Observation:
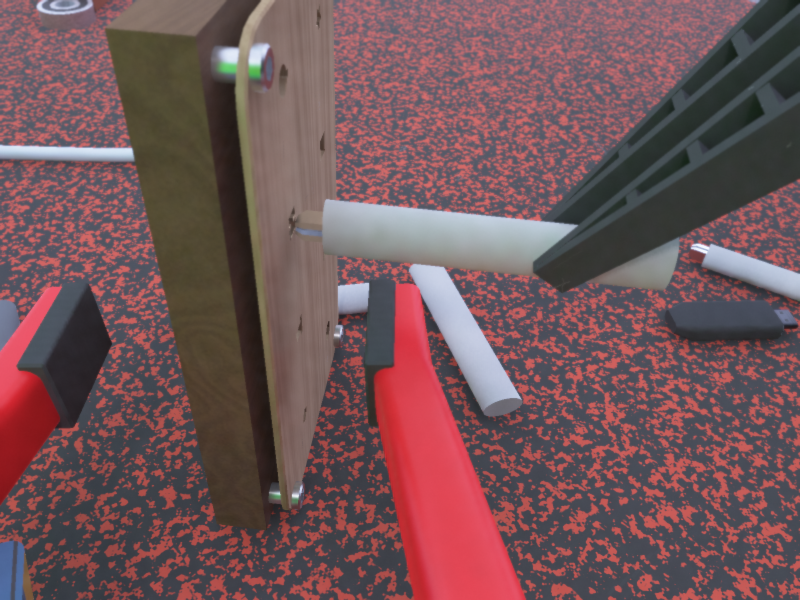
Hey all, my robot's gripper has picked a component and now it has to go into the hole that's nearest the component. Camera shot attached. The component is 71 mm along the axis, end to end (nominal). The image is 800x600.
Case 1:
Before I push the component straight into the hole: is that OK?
Yes. It's lined up and straight, so push it straight in.
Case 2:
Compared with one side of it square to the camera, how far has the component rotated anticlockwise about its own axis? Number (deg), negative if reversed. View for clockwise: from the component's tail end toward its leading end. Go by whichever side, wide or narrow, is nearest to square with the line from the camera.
36
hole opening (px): (292, 222)
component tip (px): (296, 224)
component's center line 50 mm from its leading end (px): (555, 251)
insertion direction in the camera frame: [-0.99, -0.11, 0.05]
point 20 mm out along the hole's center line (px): (394, 233)
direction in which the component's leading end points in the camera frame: [-0.99, -0.11, 0.06]
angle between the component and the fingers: 54 degrees
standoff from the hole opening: 1 mm
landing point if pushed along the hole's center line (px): (292, 224)
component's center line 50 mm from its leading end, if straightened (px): (554, 250)
